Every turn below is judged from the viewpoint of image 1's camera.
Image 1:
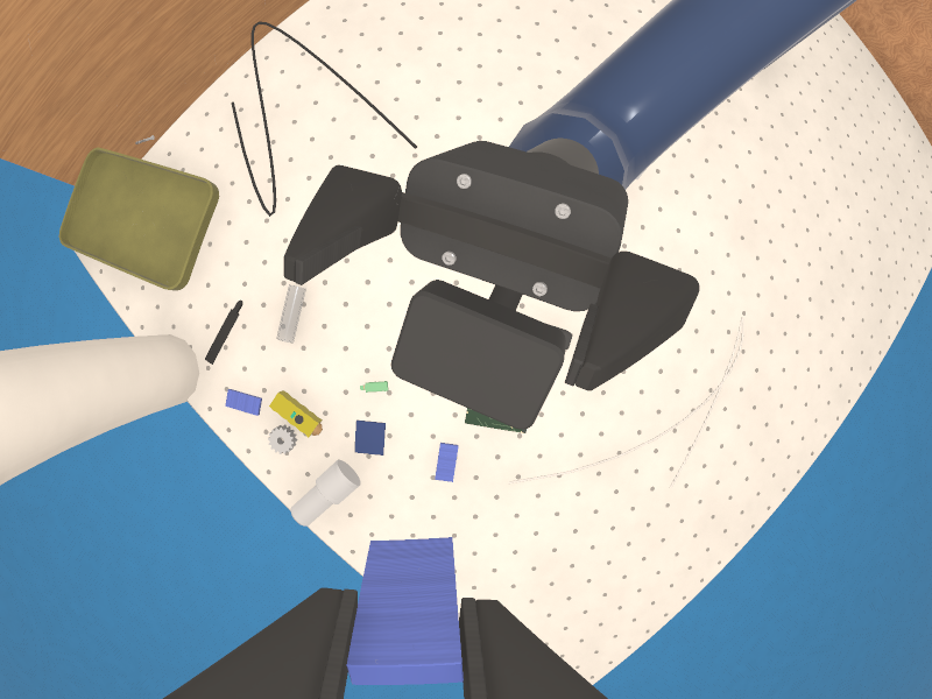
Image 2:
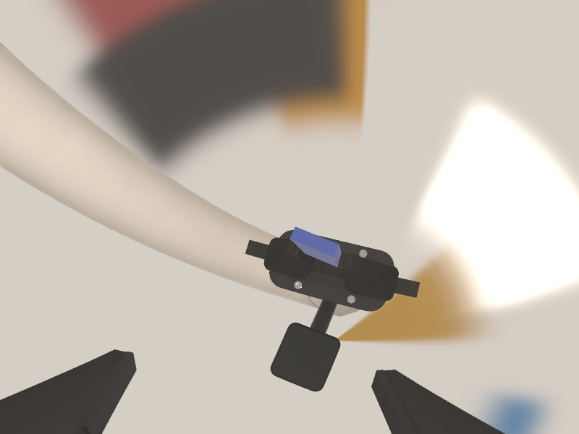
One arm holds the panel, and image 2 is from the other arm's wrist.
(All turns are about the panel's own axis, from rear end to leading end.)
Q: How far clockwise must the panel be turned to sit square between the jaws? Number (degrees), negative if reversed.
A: 8
